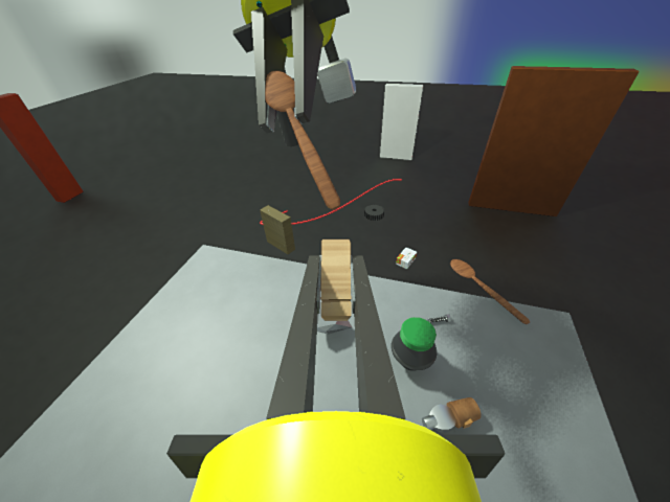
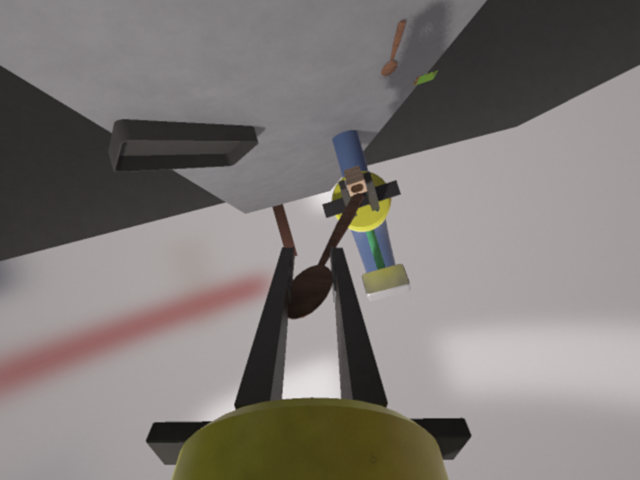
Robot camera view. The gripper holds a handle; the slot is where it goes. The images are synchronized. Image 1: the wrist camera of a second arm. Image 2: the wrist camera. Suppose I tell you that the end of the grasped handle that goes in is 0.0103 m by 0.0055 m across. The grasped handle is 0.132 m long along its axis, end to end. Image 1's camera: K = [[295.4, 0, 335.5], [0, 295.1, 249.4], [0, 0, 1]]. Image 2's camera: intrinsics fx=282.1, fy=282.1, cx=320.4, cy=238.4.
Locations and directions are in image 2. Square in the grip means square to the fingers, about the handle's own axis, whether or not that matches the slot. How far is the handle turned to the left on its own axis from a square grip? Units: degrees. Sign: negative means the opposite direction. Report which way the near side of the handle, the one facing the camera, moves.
18
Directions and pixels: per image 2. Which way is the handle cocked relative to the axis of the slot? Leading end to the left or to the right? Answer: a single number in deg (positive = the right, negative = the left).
23
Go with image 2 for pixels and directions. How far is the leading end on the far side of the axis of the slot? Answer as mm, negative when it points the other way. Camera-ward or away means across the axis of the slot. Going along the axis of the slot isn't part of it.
-5.1
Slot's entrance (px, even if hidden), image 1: (335, 243)
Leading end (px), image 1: (335, 207)
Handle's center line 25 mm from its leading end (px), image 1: (321, 178)
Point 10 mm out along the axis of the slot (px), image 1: (335, 228)
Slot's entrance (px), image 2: (357, 188)
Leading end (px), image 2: (359, 194)
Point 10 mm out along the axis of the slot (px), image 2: (358, 192)
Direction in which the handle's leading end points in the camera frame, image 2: [0.36, -0.60, 0.71]
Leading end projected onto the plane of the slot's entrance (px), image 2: (355, 183)
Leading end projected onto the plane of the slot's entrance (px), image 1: (335, 246)
